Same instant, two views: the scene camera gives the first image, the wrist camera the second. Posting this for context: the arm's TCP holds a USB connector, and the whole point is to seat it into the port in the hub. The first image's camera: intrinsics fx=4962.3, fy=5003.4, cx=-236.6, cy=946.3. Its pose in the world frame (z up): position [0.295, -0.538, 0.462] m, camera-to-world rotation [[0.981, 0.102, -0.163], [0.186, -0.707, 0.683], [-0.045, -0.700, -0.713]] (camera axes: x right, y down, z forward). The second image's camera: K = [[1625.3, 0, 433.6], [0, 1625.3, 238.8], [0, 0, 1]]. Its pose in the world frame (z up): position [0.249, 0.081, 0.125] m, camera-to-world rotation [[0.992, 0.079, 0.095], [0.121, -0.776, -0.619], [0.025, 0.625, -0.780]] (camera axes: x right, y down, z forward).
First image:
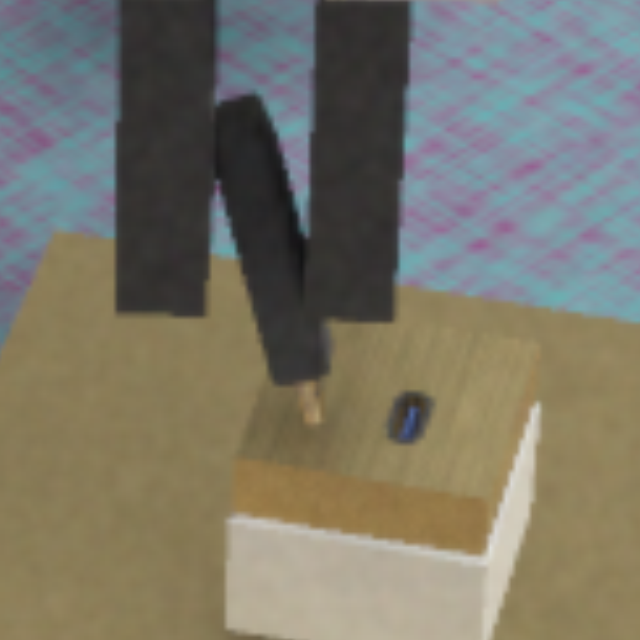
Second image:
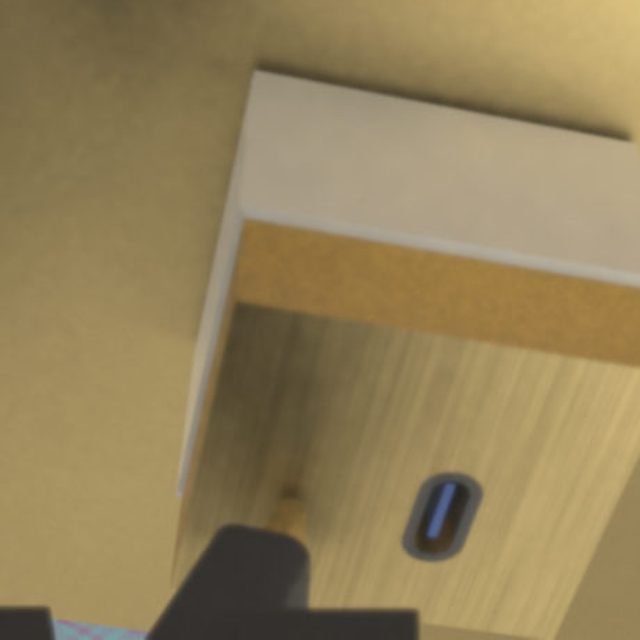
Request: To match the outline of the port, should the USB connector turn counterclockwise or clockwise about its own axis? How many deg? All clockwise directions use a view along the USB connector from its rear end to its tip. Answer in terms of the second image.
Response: 12° clockwise
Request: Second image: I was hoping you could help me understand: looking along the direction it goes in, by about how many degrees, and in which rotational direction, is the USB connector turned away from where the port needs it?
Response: 12° counterclockwise
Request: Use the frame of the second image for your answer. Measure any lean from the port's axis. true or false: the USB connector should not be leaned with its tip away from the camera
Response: true
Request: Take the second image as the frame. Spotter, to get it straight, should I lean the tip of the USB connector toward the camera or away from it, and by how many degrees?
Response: Toward the camera, 15°
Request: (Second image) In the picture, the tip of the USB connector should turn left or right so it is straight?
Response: left
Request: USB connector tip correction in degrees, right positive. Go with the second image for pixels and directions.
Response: -16
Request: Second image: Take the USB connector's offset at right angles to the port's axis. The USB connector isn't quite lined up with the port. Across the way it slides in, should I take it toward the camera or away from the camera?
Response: toward
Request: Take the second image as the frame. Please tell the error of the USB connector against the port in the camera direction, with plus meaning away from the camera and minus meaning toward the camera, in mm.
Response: +1 mm
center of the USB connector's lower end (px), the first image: [316, 413]
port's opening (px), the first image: [409, 417]
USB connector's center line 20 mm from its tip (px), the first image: [279, 277]
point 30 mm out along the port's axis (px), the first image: [420, 236]
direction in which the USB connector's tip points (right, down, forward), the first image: [0.29, 0.84, 0.46]
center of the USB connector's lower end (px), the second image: [291, 538]
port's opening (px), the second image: [441, 518]
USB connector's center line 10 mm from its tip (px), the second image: [249, 610]
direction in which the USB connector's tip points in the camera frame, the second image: [0.24, -0.38, 0.89]
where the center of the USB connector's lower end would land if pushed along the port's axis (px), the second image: [292, 527]
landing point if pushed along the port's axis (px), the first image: [316, 420]
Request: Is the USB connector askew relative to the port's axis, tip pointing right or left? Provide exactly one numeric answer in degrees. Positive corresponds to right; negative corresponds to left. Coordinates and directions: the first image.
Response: +16
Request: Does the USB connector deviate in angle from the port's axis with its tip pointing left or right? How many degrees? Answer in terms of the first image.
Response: 16° right
